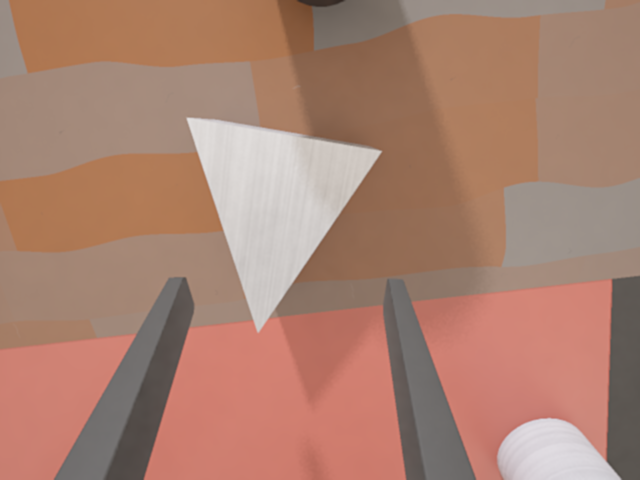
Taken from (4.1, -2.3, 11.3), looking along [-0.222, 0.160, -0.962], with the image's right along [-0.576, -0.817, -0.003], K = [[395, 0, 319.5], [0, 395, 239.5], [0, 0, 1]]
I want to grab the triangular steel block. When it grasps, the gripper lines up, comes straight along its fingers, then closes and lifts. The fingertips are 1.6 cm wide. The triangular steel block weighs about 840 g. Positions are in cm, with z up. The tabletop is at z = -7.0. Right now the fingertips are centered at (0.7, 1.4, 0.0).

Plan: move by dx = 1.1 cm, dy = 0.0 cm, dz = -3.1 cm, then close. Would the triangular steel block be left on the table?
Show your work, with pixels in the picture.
Open fingertips: (198, 235) and (357, 236)
Their height above the table: 3.9 cm
Way in: clear.
The fingers overlap it by 0.4 cm from their tips.
They meet a corner or a slope.
That's too steep for friction to hold.
Answer: Yes
